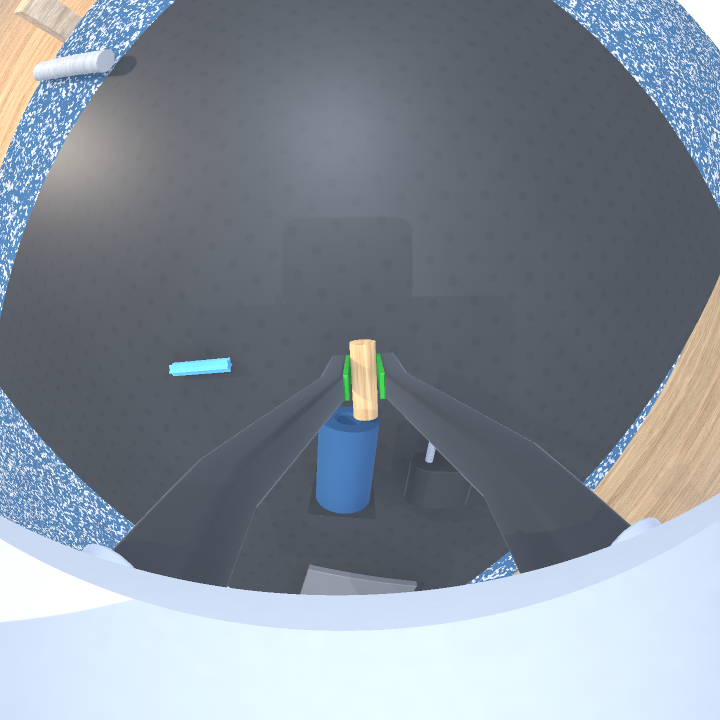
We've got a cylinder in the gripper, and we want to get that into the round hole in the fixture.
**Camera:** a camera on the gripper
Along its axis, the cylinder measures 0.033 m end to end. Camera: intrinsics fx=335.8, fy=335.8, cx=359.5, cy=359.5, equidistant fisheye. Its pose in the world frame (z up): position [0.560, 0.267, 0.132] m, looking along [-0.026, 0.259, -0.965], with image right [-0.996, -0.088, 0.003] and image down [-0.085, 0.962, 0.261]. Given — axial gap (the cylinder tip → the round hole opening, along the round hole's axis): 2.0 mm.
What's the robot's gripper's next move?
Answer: Swing the cylinder's tail end 8° right, pivoting on its tip. Shift the cylinder 7.1 mm left. Then push it straight in.
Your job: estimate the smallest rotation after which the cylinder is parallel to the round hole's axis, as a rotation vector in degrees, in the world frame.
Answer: [0, 0, -8]
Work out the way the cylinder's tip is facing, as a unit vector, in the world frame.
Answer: [-0.14, 0.99, 0.01]
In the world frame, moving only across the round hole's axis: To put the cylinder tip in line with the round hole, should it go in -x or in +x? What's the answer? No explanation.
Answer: +x
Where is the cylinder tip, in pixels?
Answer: [365, 415]
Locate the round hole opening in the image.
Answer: [349, 418]
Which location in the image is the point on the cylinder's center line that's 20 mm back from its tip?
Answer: [363, 372]
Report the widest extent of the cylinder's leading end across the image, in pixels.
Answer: 24
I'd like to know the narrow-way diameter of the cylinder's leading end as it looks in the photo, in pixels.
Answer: 10
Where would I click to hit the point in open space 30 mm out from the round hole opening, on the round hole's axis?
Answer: [355, 352]
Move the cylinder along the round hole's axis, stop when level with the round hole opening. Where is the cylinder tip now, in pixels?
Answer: [365, 419]
